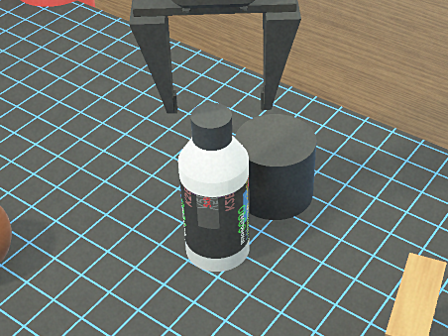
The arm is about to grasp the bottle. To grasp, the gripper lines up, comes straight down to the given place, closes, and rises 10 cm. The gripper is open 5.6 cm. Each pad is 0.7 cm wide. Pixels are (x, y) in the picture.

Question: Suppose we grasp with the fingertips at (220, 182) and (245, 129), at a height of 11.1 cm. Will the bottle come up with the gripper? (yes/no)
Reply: no
